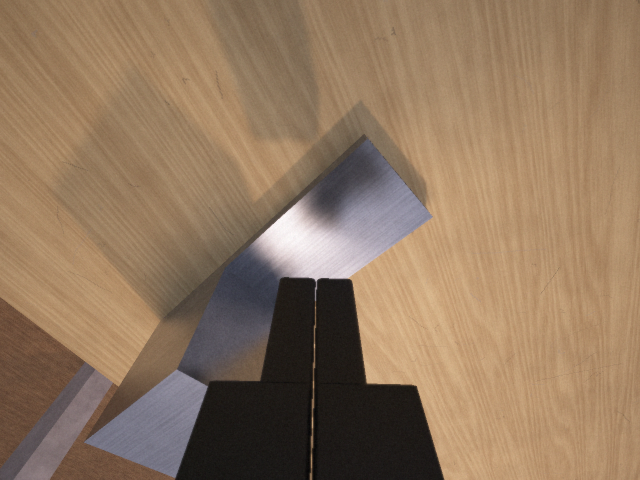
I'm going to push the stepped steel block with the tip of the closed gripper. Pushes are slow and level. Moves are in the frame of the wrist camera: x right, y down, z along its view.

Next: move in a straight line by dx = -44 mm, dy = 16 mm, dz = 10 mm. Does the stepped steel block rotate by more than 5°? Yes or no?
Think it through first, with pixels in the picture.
The push goes from [315, 293] to [205, 330].
In the picture, it goes mostly left.
The center of mass is at [225, 341]. Projected to the push's height, it's at [217, 366].
The push's line passes above the center of mass.
Pushing left, above the center of mass, turns it counterclockwise.
Answer: Yes
